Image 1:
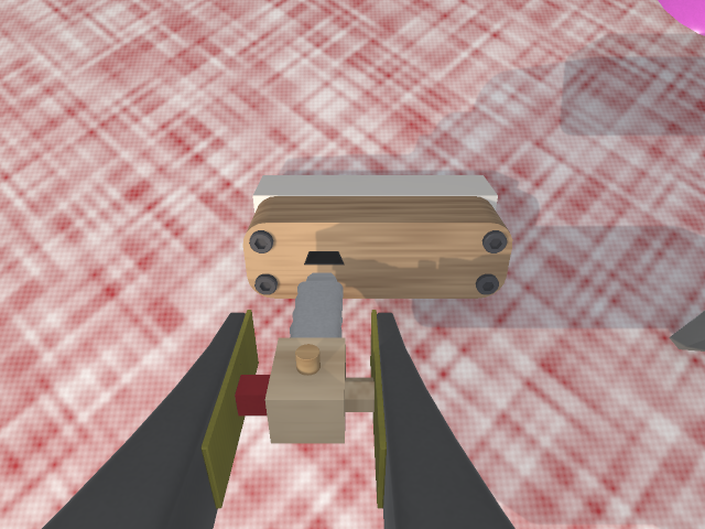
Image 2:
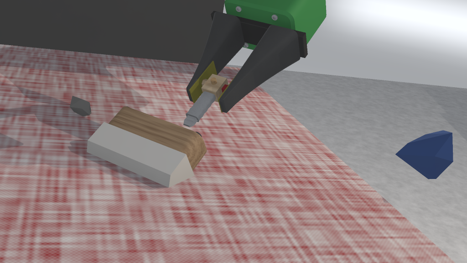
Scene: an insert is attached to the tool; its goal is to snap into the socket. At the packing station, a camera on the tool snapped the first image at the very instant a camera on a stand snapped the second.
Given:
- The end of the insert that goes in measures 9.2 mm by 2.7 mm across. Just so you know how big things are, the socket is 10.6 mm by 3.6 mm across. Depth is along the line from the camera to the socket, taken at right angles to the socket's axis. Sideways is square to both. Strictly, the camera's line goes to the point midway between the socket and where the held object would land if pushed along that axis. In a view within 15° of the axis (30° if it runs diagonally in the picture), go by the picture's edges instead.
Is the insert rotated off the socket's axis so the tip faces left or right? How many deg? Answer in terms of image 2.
0°
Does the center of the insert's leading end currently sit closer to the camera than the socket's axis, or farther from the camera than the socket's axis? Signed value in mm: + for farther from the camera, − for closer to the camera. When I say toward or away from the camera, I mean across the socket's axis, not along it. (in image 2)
0.0
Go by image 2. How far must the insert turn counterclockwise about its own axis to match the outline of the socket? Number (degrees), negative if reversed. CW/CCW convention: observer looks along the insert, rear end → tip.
0
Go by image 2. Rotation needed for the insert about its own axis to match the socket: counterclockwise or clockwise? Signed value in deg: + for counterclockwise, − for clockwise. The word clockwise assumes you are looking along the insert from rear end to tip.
0
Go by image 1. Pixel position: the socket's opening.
(324, 258)
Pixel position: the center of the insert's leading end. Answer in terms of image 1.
(322, 275)
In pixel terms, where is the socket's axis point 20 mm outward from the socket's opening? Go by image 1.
(319, 298)
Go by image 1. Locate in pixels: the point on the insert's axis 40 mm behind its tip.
(310, 383)
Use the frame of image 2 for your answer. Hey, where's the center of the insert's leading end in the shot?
(186, 125)
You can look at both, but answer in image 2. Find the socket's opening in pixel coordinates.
(179, 134)
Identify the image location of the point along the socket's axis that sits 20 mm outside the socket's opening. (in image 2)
(194, 115)
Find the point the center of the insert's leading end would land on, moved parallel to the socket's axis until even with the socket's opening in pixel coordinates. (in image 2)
(179, 134)
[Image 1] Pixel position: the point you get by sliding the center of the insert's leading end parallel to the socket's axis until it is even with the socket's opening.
(324, 258)
